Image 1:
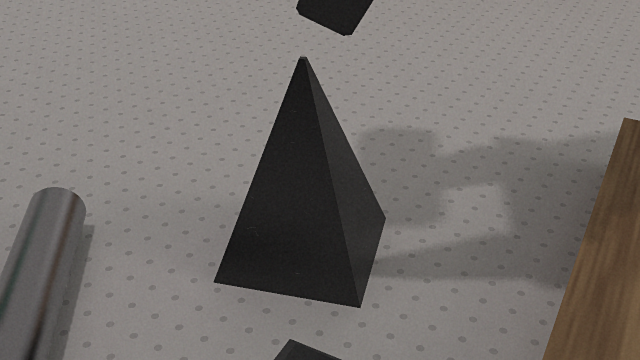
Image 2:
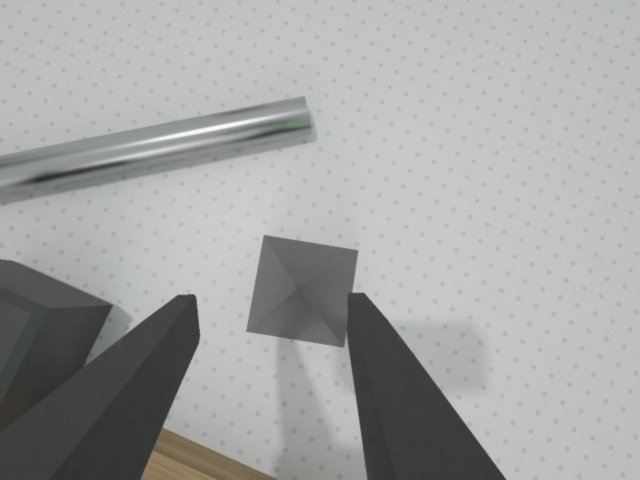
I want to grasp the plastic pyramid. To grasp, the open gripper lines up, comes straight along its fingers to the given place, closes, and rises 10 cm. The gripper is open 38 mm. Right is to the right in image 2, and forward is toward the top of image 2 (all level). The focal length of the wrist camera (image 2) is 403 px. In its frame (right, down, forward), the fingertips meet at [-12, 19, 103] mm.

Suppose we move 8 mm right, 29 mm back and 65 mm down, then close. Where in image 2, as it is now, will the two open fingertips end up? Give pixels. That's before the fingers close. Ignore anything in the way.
[261, 379] and [354, 377]

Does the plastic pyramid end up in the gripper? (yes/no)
no
